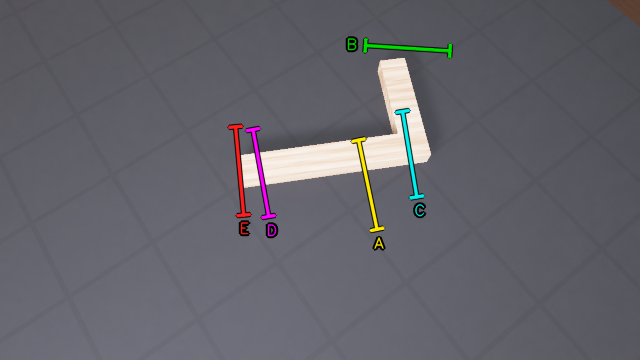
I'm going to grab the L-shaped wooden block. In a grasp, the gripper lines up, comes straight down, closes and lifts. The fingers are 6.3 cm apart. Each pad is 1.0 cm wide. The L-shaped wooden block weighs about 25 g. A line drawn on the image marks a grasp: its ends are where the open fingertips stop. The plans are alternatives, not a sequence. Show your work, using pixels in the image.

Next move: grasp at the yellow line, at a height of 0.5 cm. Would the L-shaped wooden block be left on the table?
Open fingertips: (358, 140) and (377, 229)
Way in: clear.
The fingers overlap it by 0.7 cm from their tips.
Width at the pads: 1.8 cm
Once gripped, the pads press on it head-on.
Weight: about 25 g
Center of mass: (355, 138), 1.2 cm horizontally from the middle of where it's gripped
The pads can hold that.
Answer: No

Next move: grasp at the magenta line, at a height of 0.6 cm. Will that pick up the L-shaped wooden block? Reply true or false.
Open fingertips: (252, 129) and (268, 216)
Way in: clear.
The fingers overlap it by 0.6 cm from their tips.
Width at the pads: 1.7 cm
Once gripped, the pads press on it head-on.
Weight: about 25 g
Center of mass: (355, 138), 6.7 cm horizontally from the middle of where it's gripped
The pads can hold that.
Answer: true

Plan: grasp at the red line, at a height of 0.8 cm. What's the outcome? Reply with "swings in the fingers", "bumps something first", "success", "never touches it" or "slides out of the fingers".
Open fingertips: (235, 126) and (243, 215)
Way in: clear.
The fingers overlap it by 0.4 cm from their tips.
Width at the pads: 1.7 cm
Once gripped, the pads press on it head-on.
Weight: about 25 g
Center of mass: (355, 138), 7.9 cm horizontally from the middle of where it's gripped
The pads can hold that.
Answer: success
